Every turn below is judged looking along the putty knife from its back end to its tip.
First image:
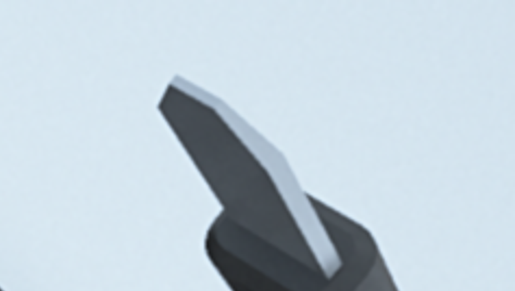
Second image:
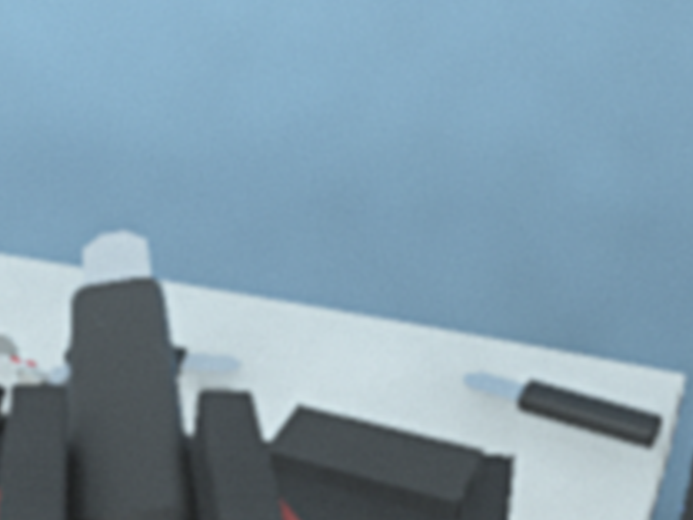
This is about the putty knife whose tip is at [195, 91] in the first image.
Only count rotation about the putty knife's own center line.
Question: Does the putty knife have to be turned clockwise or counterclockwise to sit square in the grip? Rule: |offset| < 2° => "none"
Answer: clockwise
